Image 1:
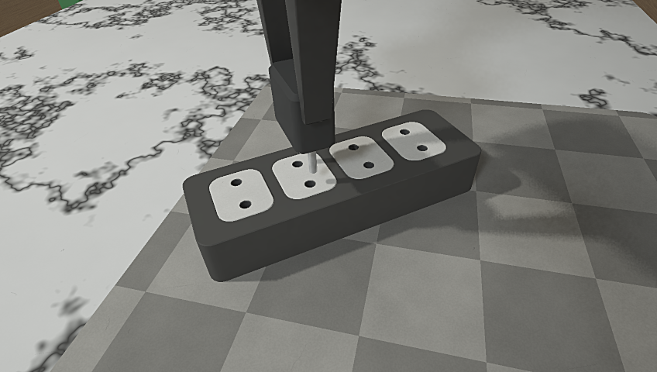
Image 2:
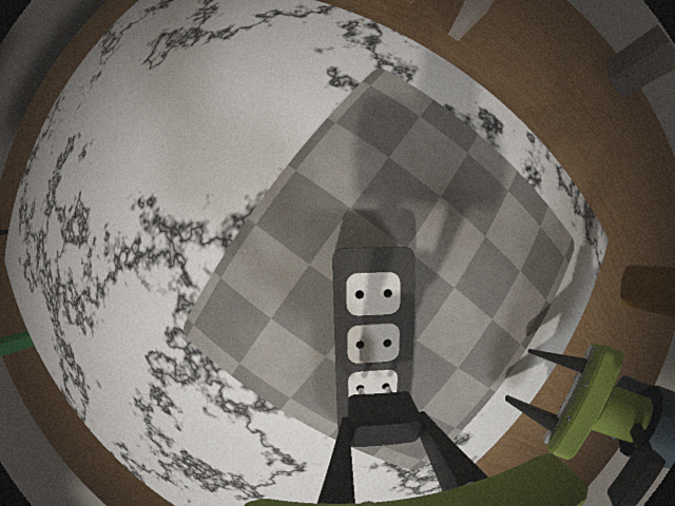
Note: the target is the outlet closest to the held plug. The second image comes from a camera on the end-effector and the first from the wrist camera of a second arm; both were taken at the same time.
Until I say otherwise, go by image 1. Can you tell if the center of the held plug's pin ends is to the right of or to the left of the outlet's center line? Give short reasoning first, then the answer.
Leading end at [307, 161], outlet at [303, 173]
Gap along the axis ≈ 7.6 mm
Pushed straight in, it lands at [308, 172]
Its miss has a component of 4.5 px right
Scale that way ≈ 1.81 px/mm
Offset = 4.5 / 1.81 = 2.5 mm
Final answer: right
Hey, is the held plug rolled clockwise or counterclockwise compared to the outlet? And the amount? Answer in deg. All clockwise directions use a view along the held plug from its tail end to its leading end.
clockwise, 2 degrees
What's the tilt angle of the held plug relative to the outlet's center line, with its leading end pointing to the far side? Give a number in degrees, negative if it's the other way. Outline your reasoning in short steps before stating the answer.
Leading end at [307, 161]
20 mm back along its center line: [304, 130]
If it were straight, that would be at [304, 130]
The difference has a component of 0.0 px to the far side
At about 1.1 px/mm, that's 0.0 / 1.1 = 0.0 mm
Its tail end leans asin(0.0 / 20) = 0° that way
Final answer: 0
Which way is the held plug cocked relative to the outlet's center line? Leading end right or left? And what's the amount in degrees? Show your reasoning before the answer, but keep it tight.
Leading end at [307, 161]
20 mm back along its center line: [304, 130]
If it were straight, that would be at [304, 130]
The difference has a component of 0.0 px right
At about 1.98 px/mm, that's 0.0 / 1.98 = 0.0 mm
Its tail end leans asin(0.0 / 20) = 0° that way
Final answer: 0 degrees
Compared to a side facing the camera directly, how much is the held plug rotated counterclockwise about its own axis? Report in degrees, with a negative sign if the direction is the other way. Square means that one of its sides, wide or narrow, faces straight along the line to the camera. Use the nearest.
17
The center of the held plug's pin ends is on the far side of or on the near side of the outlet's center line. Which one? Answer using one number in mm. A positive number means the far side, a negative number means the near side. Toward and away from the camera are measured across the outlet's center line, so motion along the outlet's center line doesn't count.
0.8
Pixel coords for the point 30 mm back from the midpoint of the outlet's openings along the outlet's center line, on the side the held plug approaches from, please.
[298, 127]
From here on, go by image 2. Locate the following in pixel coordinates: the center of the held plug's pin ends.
[374, 389]
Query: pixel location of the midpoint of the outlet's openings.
[373, 387]
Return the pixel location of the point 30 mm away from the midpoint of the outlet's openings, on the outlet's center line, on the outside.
[379, 410]
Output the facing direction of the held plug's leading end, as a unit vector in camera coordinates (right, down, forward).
[0.00, 0.00, 1.00]
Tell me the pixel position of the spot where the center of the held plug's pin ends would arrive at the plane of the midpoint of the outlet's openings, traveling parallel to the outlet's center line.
[373, 384]
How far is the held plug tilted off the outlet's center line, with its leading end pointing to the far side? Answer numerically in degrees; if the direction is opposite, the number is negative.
0
